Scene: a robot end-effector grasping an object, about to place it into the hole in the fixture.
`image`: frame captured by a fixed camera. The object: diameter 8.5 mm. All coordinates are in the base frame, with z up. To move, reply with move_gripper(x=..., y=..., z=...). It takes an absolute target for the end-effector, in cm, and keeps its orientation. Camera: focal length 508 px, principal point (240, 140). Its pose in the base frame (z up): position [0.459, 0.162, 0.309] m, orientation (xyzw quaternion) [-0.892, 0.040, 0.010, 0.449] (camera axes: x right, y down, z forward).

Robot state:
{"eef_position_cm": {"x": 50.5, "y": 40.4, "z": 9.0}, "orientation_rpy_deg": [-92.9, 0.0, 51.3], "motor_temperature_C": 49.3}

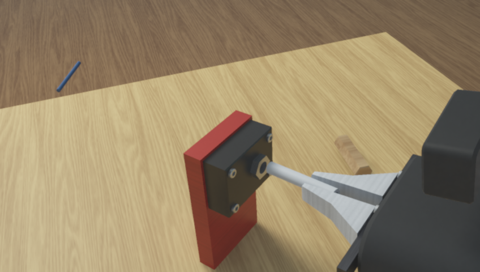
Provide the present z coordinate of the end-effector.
9.0
